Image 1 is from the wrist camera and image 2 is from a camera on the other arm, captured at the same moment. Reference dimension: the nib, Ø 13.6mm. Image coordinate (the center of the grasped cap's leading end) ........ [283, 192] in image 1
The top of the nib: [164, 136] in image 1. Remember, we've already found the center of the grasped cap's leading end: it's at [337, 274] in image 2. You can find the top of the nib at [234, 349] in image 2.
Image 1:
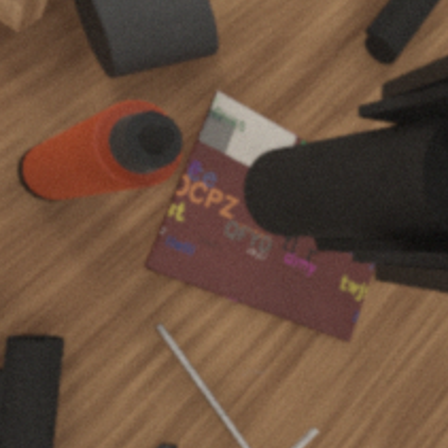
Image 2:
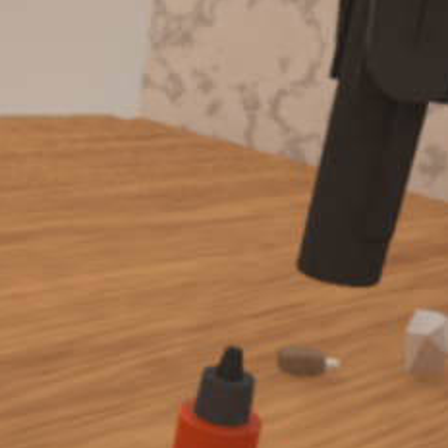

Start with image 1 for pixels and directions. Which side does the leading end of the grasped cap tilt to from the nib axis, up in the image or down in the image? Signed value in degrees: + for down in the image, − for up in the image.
0
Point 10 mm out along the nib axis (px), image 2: [243, 307]
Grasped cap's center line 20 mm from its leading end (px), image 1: [340, 187]
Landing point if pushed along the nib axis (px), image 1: [233, 196]
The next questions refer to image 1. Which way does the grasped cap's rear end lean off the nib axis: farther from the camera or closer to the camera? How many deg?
0°
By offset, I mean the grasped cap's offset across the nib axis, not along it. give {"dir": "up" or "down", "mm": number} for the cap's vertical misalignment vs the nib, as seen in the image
{"dir": "down", "mm": 15.2}
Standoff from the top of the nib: 22.9 mm
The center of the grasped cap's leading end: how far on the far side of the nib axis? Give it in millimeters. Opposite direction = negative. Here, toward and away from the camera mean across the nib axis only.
+11.8
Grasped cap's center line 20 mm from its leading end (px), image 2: [361, 175]
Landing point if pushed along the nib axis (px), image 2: [311, 377]
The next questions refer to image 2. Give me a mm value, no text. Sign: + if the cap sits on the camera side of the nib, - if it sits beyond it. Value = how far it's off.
7.4
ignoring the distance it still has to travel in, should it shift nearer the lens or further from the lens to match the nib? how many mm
further from the lens, 7.4 mm
